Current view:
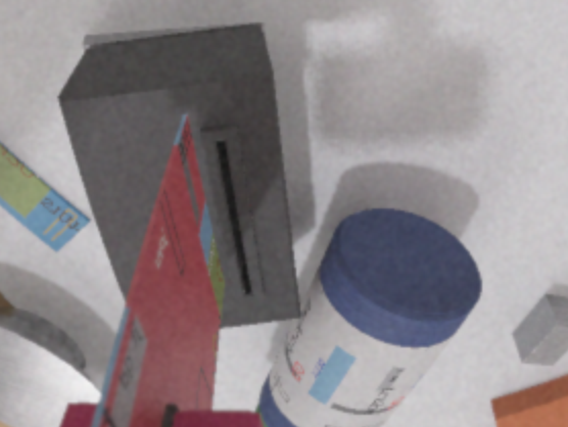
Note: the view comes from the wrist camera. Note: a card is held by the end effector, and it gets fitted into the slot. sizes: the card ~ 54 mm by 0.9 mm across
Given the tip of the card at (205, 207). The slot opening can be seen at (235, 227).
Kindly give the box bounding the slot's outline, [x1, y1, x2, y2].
[216, 142, 252, 295]

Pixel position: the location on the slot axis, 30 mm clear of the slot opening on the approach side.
(242, 305)

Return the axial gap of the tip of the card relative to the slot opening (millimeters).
7.0 mm

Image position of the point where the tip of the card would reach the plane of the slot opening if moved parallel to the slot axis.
(205, 191)

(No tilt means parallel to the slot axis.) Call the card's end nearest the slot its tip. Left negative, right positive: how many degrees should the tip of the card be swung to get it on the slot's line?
-6°

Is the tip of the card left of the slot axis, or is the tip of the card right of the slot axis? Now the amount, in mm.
left, 7.7 mm

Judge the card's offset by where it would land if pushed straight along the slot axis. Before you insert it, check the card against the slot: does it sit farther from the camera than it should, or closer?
Closer

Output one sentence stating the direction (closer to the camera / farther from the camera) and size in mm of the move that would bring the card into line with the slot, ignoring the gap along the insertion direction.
Move it 12.5 mm farther from the camera.
